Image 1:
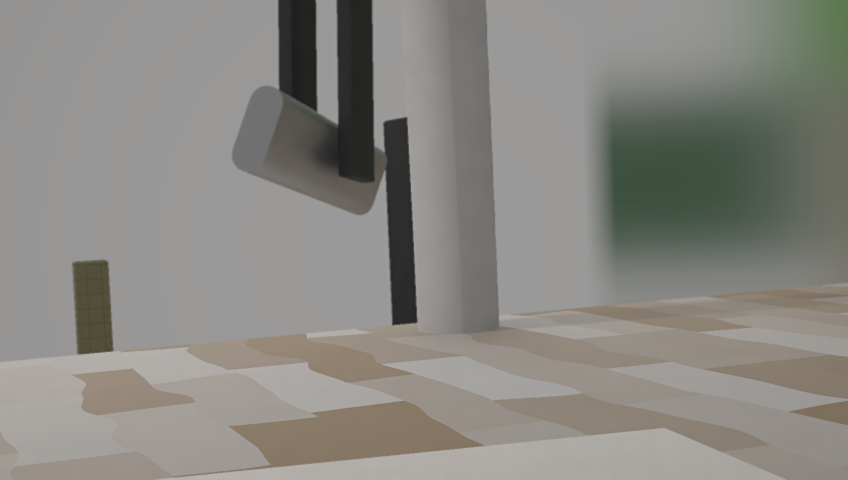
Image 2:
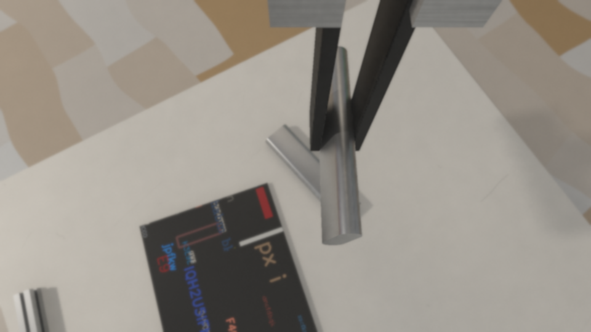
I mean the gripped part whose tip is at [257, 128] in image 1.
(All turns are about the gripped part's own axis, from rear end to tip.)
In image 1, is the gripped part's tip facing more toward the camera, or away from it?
toward
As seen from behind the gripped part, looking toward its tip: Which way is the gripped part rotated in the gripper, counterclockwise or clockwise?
counterclockwise
